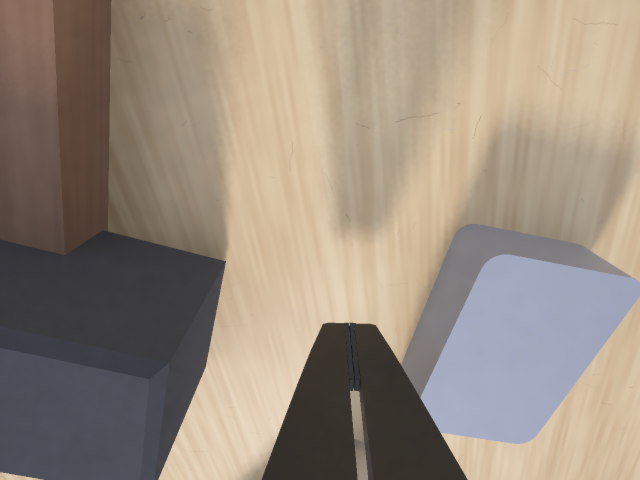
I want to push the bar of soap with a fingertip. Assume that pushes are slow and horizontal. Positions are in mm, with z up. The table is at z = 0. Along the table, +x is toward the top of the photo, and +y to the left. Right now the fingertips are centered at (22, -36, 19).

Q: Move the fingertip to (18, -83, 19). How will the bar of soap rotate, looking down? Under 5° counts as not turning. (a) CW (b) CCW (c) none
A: a

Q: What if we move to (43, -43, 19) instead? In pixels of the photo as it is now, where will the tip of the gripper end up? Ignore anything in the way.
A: (372, 275)

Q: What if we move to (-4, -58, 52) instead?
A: (427, 476)

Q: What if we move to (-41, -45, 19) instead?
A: (364, 443)

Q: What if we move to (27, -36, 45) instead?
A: (355, 376)

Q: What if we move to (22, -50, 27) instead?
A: (392, 345)
